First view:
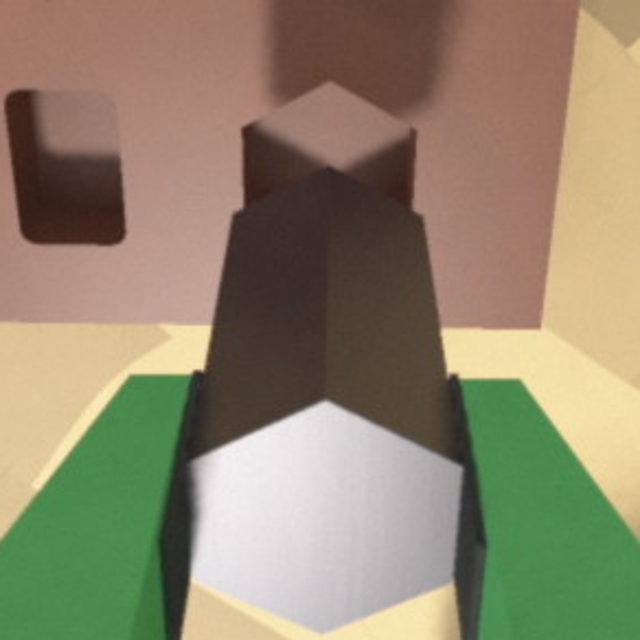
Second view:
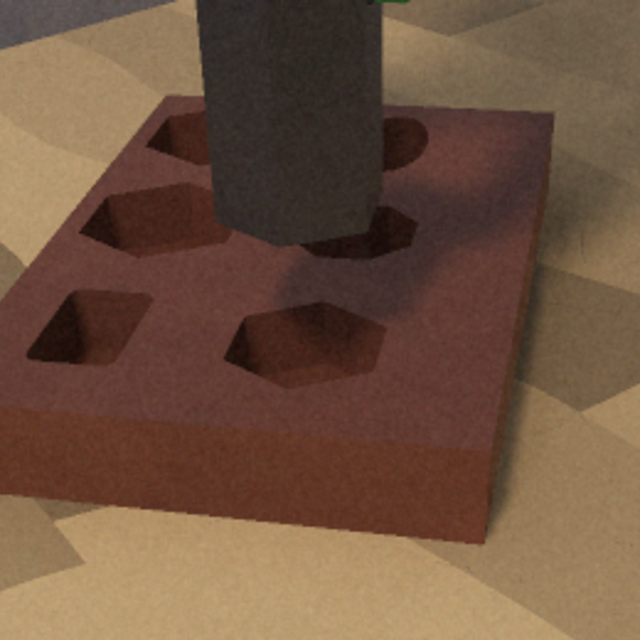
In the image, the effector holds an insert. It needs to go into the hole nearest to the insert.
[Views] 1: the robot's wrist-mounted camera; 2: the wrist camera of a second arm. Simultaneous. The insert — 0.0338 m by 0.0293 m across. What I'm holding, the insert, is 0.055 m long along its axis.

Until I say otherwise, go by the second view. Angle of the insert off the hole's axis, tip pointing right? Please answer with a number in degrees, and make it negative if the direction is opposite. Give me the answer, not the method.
0
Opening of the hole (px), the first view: [328, 174]
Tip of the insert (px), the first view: [327, 262]
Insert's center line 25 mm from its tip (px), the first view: [325, 358]
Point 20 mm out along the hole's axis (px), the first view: [327, 228]
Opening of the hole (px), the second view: [306, 343]
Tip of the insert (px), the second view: [300, 207]
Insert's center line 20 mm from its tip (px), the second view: [295, 104]
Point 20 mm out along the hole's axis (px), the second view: [302, 254]
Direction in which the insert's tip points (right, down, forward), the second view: [0.03, 0.75, 0.66]
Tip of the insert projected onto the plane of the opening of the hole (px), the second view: [306, 344]
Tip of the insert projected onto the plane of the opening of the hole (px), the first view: [328, 176]
